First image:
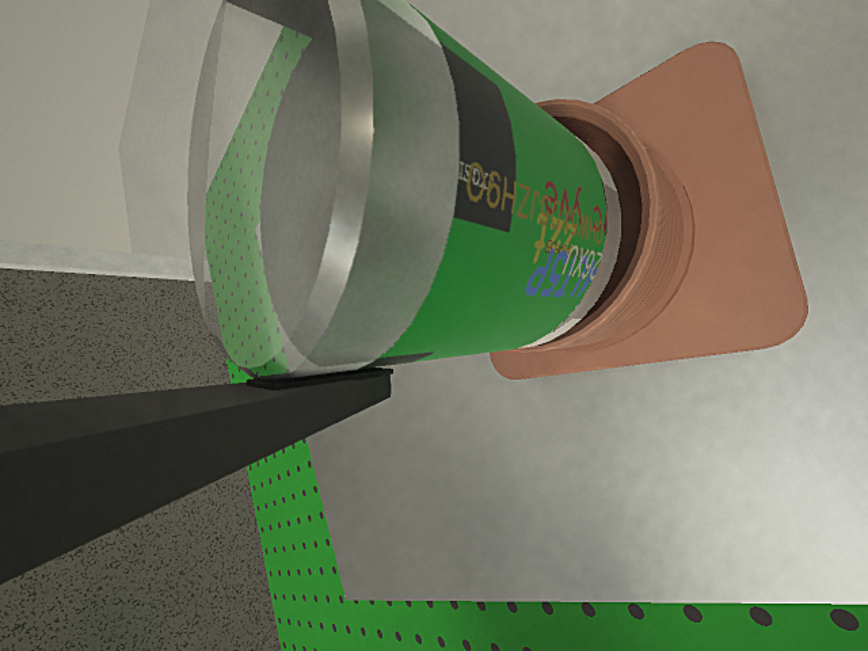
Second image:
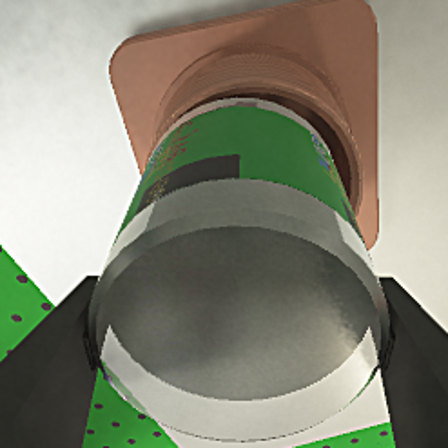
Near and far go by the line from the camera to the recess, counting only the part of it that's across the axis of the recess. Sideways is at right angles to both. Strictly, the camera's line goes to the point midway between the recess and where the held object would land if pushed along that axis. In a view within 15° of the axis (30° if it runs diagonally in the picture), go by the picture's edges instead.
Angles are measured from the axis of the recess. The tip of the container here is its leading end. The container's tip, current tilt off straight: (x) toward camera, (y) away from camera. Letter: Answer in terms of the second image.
y

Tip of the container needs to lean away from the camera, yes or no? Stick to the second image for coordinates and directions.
No

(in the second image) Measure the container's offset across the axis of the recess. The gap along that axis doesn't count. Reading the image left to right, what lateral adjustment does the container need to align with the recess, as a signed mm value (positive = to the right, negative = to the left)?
+3.5 mm

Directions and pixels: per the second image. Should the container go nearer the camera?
No
